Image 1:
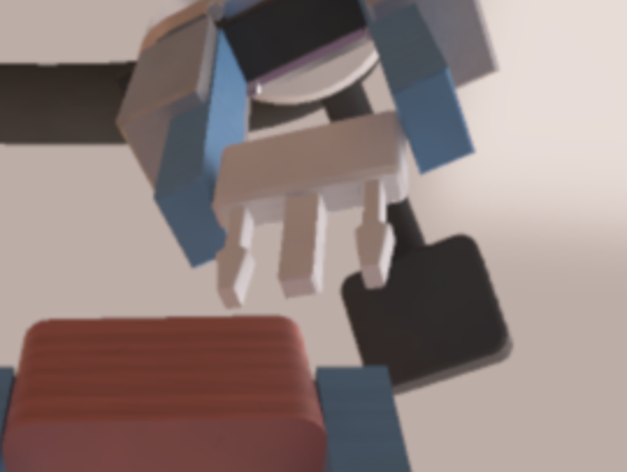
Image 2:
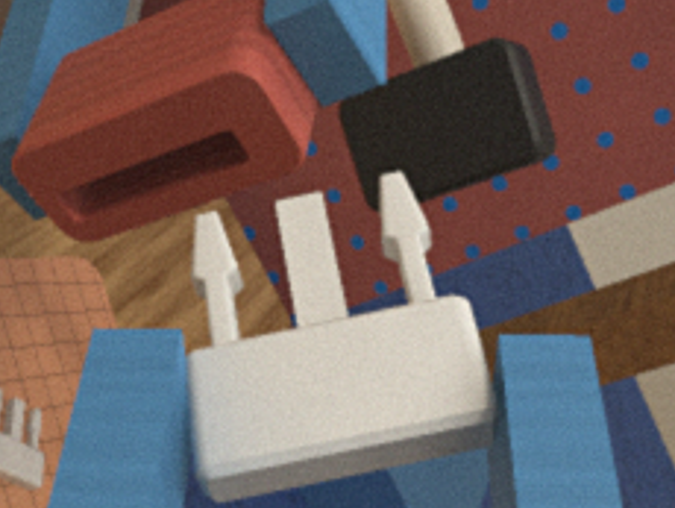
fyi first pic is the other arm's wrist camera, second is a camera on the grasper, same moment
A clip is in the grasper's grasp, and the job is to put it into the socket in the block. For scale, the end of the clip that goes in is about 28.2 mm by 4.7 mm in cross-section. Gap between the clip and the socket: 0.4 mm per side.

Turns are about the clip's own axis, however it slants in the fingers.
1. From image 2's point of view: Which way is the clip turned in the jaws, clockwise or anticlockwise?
anticlockwise
